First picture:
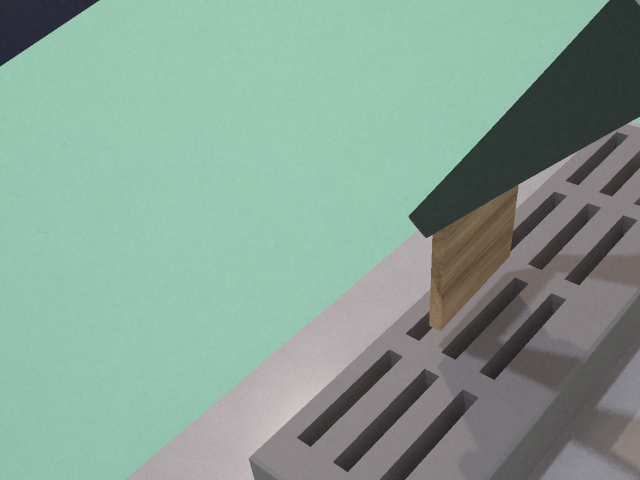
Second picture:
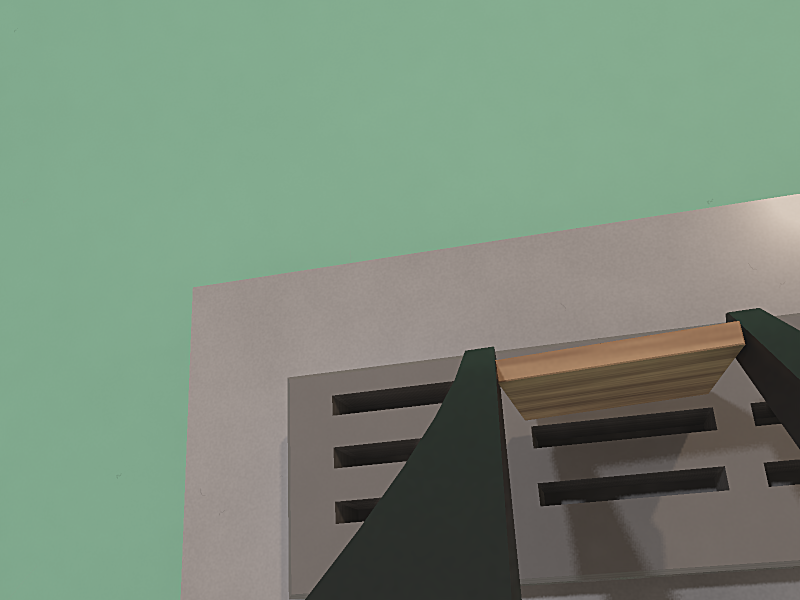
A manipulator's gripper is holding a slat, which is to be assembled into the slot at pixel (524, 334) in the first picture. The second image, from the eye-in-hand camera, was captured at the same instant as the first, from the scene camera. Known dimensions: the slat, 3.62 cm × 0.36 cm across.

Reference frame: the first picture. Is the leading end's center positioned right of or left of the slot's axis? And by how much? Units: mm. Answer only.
Left, 14.7 mm
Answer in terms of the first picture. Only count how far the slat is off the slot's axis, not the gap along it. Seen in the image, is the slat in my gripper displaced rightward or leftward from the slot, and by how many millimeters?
Leftward, 14.7 mm
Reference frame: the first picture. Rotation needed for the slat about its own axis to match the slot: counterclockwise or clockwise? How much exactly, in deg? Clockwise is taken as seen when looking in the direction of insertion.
Clockwise, 2°
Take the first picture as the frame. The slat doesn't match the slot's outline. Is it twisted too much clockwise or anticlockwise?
anticlockwise
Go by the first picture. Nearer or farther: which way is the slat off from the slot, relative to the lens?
Farther
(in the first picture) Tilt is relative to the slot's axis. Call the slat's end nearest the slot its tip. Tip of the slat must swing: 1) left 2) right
2
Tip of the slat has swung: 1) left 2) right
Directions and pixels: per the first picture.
1
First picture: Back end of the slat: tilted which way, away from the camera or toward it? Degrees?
Toward the camera, 2°
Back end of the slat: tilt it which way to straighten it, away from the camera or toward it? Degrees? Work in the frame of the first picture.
Away from the camera, 2°
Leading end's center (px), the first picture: (471, 289)
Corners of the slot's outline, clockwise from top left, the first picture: (551, 293), (566, 299), (494, 380), (478, 371)
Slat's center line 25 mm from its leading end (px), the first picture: (476, 220)
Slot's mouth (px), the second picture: (630, 486)
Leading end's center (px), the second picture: (612, 399)
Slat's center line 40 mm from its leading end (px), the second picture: (615, 359)
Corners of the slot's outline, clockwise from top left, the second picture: (537, 483), (724, 466), (729, 490), (540, 506)
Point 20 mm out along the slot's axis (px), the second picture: (633, 472)
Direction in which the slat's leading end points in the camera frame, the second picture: [0.24, 0.27, 0.93]
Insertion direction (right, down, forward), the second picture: [0.24, 0.34, 0.91]
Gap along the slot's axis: 8.8 mm
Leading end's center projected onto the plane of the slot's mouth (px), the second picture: (612, 408)
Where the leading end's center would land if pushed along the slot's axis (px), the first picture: (471, 312)
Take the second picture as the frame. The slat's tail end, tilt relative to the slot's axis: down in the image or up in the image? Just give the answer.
Down
